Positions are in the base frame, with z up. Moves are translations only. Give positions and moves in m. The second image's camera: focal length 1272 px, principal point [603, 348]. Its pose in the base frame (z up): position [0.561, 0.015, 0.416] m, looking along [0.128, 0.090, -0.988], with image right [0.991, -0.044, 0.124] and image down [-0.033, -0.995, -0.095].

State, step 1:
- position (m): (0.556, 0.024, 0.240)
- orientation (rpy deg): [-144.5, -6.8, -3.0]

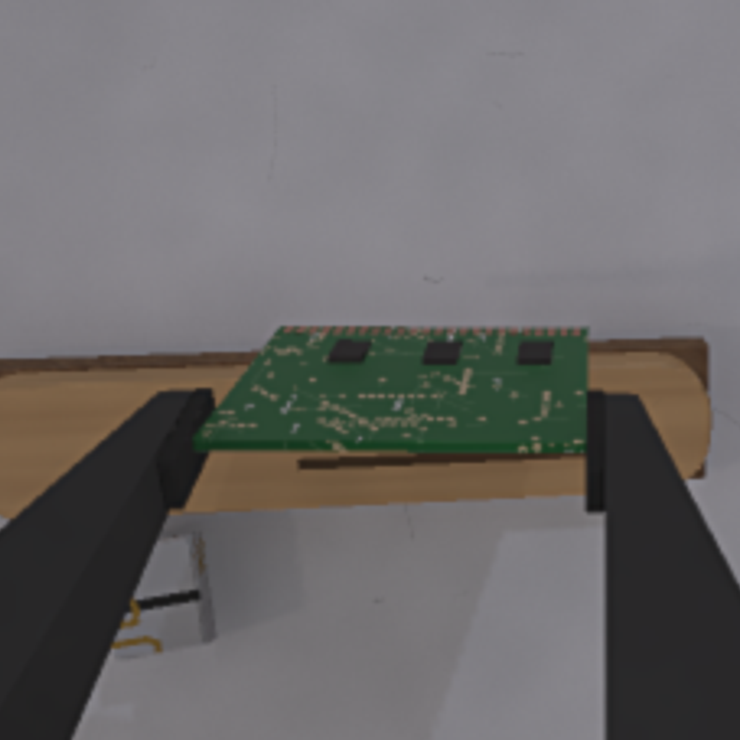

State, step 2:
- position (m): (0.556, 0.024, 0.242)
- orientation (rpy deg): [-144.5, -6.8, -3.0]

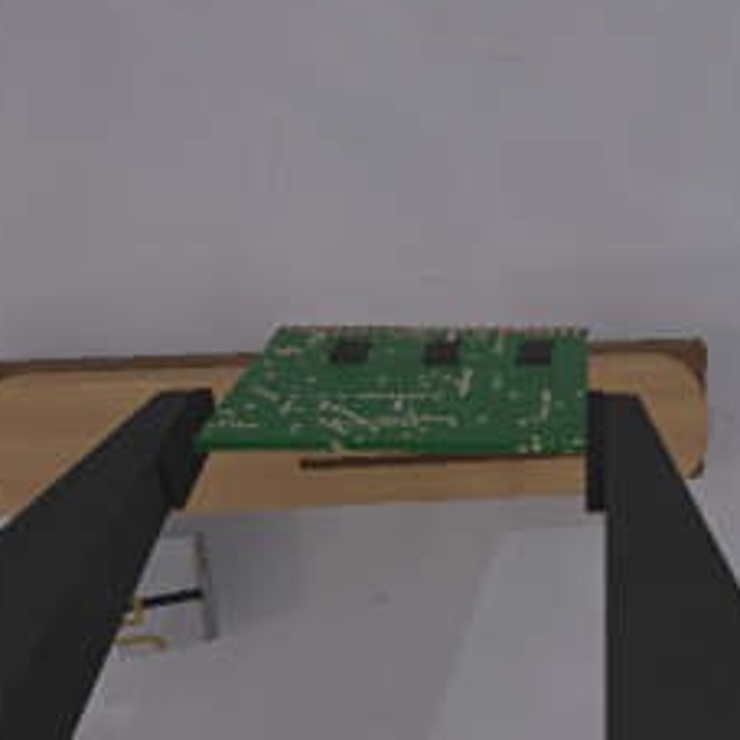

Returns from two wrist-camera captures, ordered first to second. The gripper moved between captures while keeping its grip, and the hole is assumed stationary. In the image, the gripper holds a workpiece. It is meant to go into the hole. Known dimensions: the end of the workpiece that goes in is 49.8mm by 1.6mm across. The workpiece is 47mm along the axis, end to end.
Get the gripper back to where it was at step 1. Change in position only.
(0.000, 0.000, -0.002)
